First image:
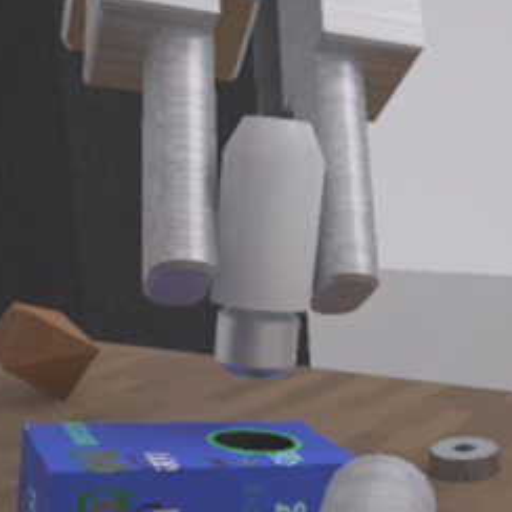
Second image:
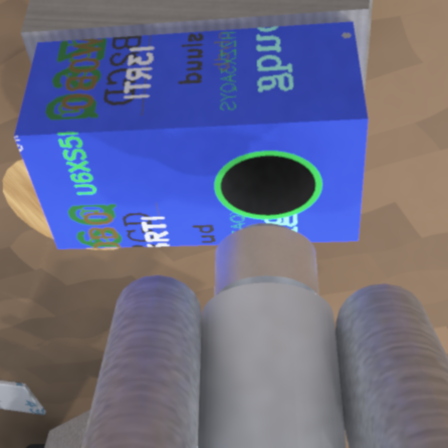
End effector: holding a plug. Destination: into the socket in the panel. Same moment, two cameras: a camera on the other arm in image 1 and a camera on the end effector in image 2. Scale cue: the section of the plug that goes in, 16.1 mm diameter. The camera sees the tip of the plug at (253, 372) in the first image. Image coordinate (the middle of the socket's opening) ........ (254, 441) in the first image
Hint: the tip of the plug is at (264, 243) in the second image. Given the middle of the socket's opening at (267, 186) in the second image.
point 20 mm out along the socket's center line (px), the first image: (263, 343)
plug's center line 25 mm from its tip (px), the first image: (265, 249)
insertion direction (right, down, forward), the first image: [-0.11, 0.99, 0.11]
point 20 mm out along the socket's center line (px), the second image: (271, 282)
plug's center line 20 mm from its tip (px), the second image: (268, 354)
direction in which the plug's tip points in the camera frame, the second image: [0.07, -0.75, 0.66]
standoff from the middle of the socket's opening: 14 mm
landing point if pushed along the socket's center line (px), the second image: (262, 179)
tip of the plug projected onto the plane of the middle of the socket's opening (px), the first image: (247, 438)
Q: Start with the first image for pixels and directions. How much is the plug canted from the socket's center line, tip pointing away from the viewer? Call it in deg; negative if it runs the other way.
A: 0
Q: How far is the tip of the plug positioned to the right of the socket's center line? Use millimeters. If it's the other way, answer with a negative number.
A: -1
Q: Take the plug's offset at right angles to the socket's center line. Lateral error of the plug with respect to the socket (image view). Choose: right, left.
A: Left
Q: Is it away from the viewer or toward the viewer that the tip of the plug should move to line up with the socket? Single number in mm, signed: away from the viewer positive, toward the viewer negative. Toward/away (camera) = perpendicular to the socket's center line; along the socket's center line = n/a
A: -2
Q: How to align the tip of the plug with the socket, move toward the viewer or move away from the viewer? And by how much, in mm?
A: 2 mm toward
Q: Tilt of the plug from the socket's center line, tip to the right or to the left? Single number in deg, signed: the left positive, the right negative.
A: 0
